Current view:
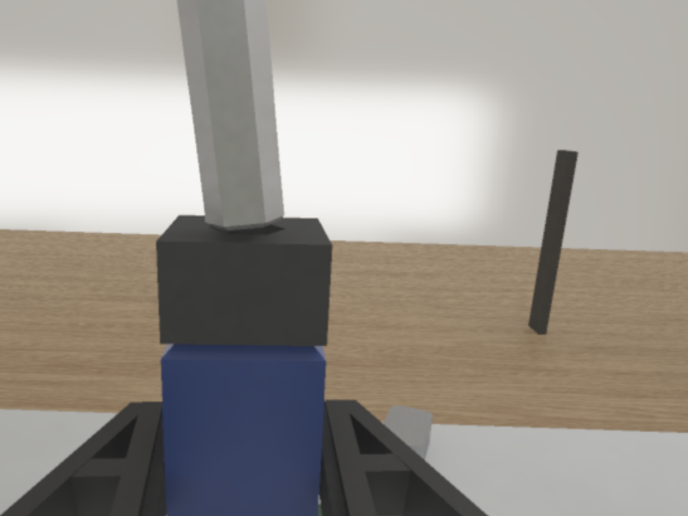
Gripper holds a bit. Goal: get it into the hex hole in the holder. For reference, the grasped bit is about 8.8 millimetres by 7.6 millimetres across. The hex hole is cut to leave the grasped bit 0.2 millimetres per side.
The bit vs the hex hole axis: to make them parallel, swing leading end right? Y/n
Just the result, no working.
no
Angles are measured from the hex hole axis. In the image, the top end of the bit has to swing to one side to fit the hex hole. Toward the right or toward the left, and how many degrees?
Toward the right, 7°
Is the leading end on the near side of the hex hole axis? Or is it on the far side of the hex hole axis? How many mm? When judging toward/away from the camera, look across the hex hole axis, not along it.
near side, 5 mm
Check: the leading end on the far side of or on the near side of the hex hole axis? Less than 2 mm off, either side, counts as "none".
near side
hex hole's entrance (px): (247, 228)
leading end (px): (245, 223)
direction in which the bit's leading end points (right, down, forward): [0.08, 0.95, 0.30]
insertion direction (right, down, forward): [-0.03, 0.95, 0.30]
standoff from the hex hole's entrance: 1 mm
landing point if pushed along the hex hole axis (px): (245, 236)
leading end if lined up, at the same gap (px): (247, 216)
